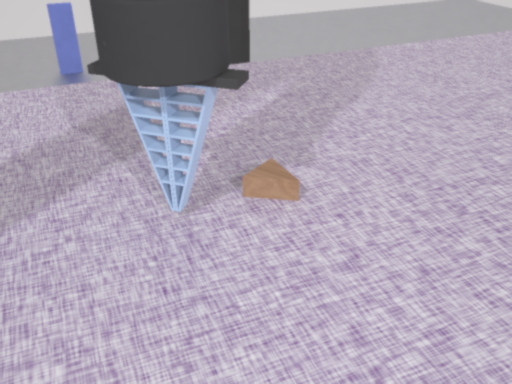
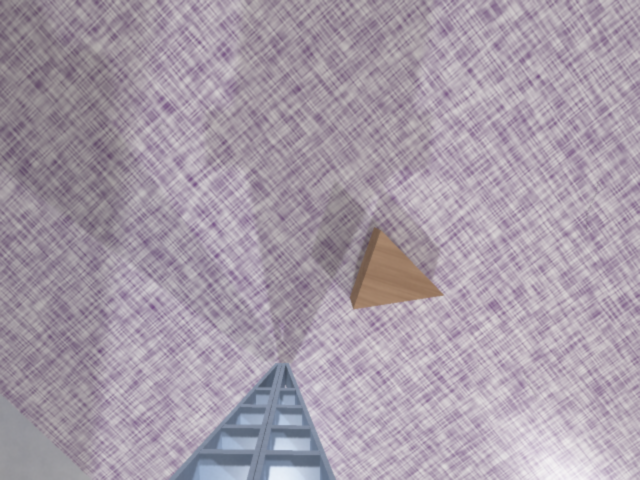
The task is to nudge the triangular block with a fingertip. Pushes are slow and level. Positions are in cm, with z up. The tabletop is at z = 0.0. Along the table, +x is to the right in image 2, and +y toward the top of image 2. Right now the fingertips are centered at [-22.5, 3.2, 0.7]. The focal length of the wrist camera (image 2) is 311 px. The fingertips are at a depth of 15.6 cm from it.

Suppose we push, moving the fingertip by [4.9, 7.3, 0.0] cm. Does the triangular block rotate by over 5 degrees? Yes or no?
Yes

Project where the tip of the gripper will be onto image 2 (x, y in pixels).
[382, 228]

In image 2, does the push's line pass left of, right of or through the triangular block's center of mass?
Left of it
